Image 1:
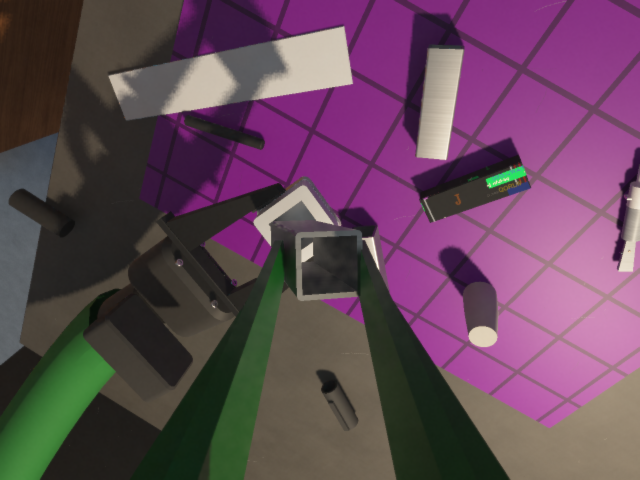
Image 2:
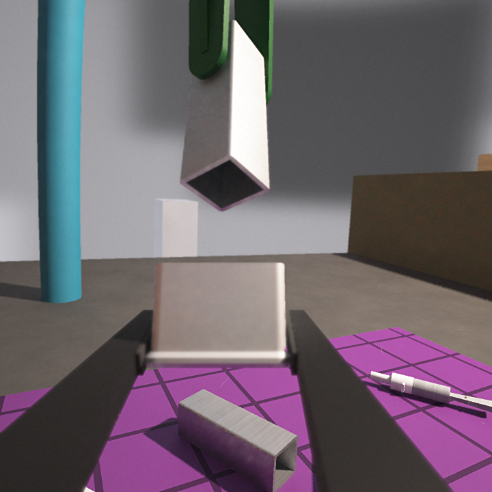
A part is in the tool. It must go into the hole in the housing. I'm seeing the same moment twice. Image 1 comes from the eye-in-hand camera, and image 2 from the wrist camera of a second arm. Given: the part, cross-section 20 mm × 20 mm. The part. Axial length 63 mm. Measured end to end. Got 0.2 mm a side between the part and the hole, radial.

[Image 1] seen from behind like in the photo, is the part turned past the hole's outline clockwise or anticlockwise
clockwise
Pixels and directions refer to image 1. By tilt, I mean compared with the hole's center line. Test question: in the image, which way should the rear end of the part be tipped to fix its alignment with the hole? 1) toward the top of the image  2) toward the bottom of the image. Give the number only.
2
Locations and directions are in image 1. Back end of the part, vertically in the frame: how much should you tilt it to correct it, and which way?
10°, down
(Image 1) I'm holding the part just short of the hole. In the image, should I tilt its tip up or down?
Up
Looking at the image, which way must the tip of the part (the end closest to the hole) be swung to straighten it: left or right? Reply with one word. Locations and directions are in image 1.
right
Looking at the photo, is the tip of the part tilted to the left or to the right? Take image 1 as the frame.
To the left.
